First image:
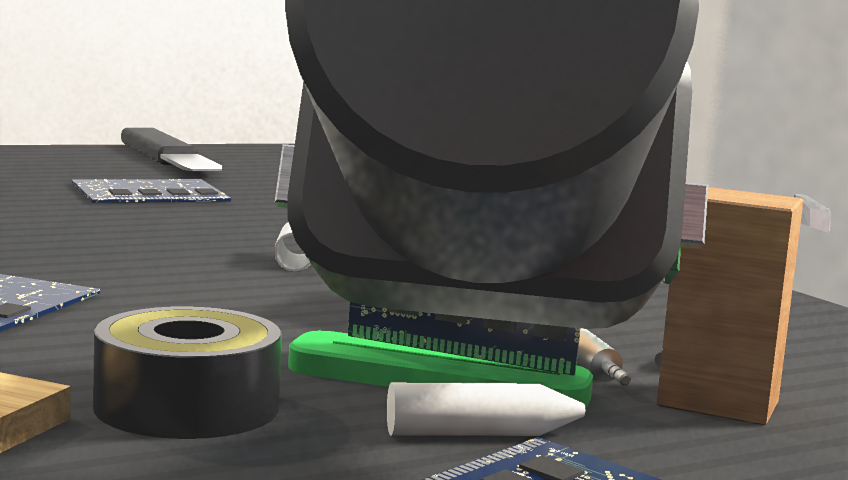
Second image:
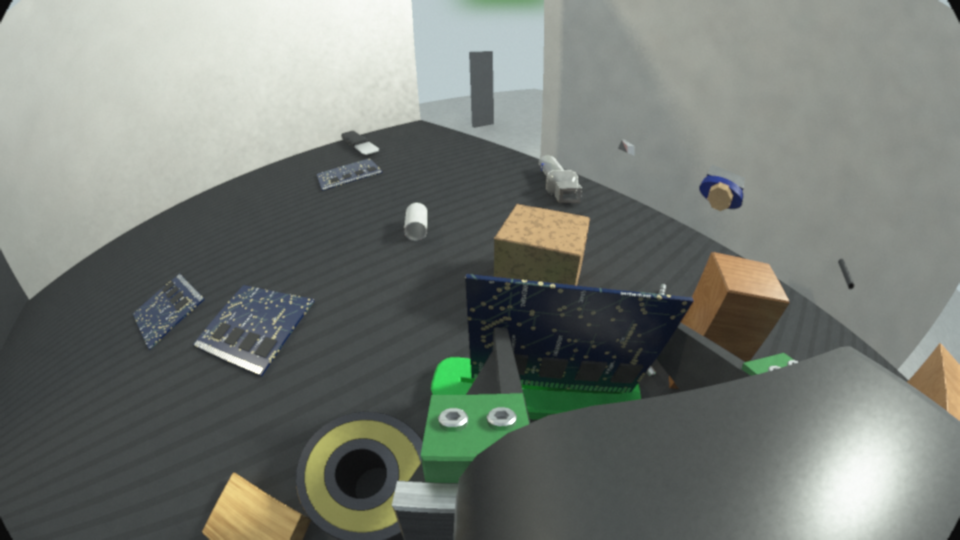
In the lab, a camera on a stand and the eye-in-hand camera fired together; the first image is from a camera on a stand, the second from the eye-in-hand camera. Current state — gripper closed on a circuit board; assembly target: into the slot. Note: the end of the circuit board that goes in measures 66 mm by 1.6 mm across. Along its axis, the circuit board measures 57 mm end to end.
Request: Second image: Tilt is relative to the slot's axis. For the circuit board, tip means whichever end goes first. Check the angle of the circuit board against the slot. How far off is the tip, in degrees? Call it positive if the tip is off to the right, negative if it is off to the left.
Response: -3°

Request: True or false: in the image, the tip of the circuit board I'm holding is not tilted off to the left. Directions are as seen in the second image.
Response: False

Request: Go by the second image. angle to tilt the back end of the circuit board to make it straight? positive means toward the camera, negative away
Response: -5°

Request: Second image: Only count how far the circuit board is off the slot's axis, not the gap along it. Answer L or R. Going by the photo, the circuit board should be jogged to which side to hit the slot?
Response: L

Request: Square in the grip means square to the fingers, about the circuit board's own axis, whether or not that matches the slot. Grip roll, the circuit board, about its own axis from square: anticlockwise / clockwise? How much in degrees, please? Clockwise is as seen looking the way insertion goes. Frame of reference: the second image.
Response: 10 degrees clockwise

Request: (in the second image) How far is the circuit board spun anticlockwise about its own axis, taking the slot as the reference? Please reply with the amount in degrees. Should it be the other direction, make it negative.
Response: 0
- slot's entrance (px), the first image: (443, 357)
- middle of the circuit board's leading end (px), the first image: (459, 354)
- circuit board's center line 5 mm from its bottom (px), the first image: (460, 338)
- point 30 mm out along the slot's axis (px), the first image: (450, 253)
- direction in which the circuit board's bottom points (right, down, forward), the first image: [-0.07, 0.96, 0.28]
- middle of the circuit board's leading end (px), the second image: (553, 386)
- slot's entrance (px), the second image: (541, 387)
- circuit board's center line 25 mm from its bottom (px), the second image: (565, 352)
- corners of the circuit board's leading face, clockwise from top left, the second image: (474, 375), (628, 389), (628, 392), (474, 378)
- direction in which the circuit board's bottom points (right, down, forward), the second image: [0.01, 0.73, 0.69]
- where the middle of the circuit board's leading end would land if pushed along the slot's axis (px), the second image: (552, 387)
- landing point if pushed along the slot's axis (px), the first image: (459, 359)
